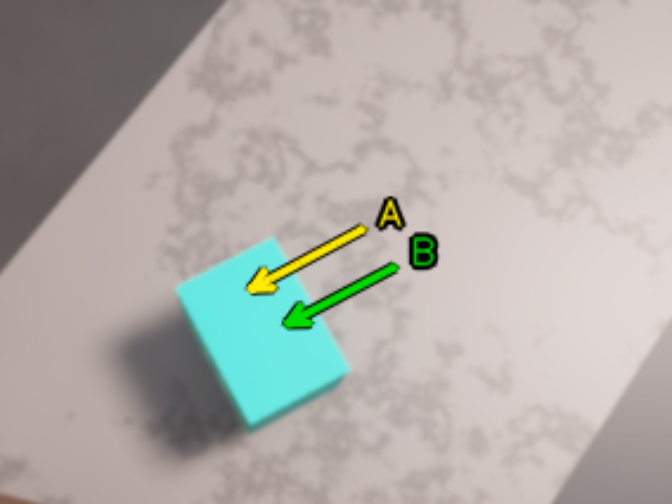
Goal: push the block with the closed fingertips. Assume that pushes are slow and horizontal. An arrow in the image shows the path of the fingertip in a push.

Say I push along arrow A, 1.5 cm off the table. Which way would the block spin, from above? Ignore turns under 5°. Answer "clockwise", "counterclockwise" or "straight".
counterclockwise
